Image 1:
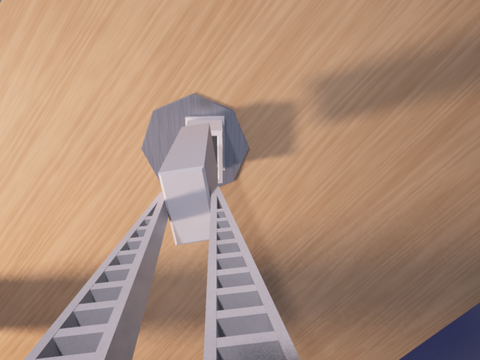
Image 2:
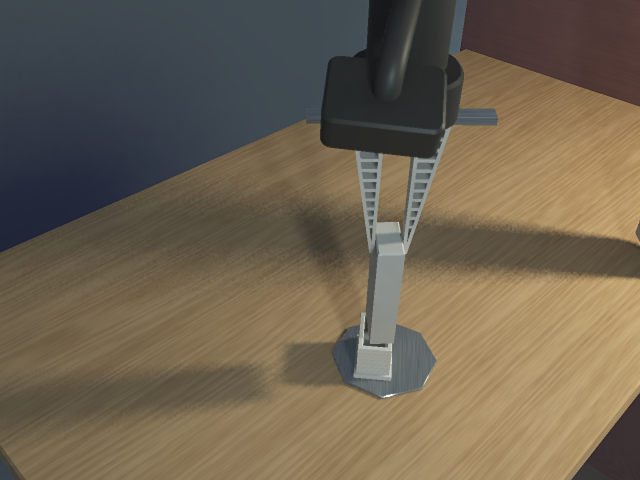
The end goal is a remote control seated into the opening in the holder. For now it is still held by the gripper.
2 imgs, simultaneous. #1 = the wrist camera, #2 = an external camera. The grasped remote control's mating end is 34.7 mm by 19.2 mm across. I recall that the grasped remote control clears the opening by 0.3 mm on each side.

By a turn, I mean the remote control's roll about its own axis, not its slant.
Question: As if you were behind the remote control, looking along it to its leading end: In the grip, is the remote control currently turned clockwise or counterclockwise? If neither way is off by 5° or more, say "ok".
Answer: ok
